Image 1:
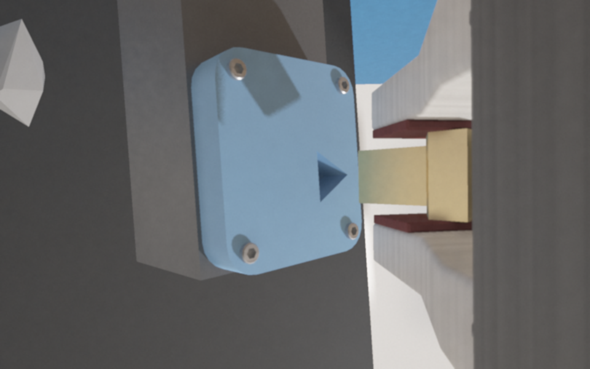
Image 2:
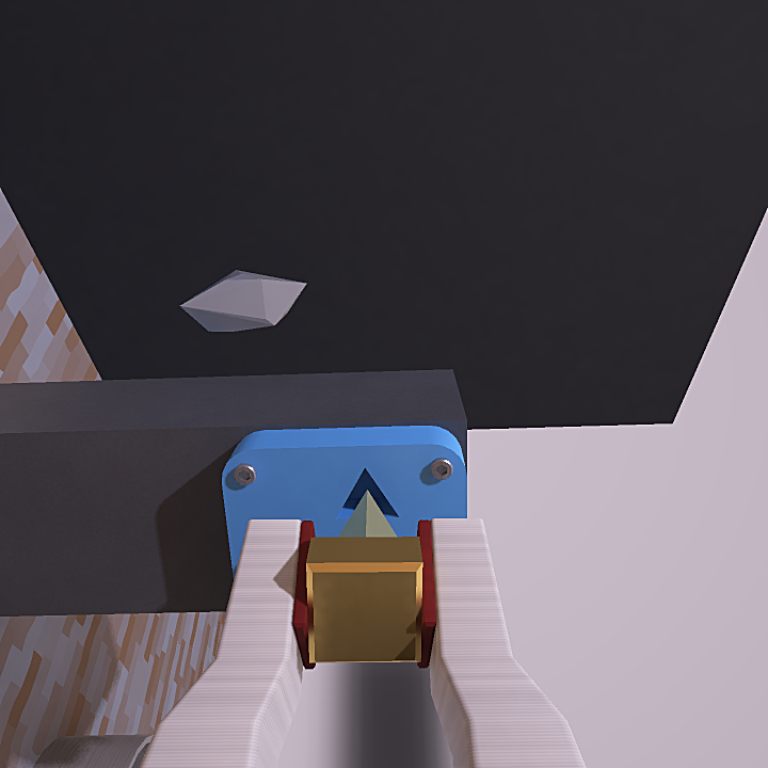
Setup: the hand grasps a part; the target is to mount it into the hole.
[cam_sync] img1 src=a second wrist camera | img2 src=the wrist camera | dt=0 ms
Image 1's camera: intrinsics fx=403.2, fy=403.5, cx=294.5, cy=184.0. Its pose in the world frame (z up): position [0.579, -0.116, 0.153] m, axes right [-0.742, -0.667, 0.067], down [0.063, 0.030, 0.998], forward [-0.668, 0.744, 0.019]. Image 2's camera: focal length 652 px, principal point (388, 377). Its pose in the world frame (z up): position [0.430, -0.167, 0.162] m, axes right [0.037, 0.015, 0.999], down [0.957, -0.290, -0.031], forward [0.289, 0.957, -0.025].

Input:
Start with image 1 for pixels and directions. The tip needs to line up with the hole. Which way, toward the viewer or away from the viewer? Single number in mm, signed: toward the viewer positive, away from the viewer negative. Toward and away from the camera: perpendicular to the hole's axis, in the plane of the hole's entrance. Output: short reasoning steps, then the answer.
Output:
Image 1: tip at (366, 176), hole at (328, 176)
Image 2: tip at (367, 523), hole at (366, 501)
Let g be the gap along the axis, d the offset away from image 1's camera, and s the offset downward in image 1
s ≈ 0.8 mm
In image 1 it looks 9.6 mm out along the axis: 0.73 g + 0.69 d = 9.6
In image 2 it looks 4.3 mm out along the axis: 0.47 g - 0.88 d - 0.11 s = 4.3
Solving: g = 11.9 mm, d = 1.4 mm
=> 1.4
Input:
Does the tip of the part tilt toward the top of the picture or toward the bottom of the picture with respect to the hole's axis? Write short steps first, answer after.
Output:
Tip at (366, 176)
20 mm back along its center line: (440, 175)
If it were straight, that would be at (438, 172)
The difference has a component of 3.0 px toward the bottom of the picture
At about 4.52 px/mm, that's 3.0 / 4.52 = 0.7 mm
Its tail end leans asin(0.7 / 20) = 2° that way, so its tip points toward the top of the picture
=> Up
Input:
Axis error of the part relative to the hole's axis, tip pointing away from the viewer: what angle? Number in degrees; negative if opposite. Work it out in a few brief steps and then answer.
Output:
If it were straight, the part would be seen about 52° from end-on
It's seen about 54° from end-on
Its tail end leans 54 - 52 = 2° away from the viewer, so its tip points toward the viewer
=> -2
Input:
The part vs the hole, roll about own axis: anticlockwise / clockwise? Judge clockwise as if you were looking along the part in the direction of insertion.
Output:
Clockwise
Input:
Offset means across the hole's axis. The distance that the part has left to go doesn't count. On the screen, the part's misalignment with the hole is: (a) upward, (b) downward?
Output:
(b) downward
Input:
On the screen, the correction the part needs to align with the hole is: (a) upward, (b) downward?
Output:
(a) upward
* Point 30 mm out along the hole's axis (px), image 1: (427, 169)
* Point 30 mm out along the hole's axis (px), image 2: (358, 582)
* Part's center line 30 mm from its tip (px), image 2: (364, 614)
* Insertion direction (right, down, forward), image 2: [0.02, -0.29, 0.96]
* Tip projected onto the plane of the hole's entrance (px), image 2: (370, 495)
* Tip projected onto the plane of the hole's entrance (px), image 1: (332, 178)
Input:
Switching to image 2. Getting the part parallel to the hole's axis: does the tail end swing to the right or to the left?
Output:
Left
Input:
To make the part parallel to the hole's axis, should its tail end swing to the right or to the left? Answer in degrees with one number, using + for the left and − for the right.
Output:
2
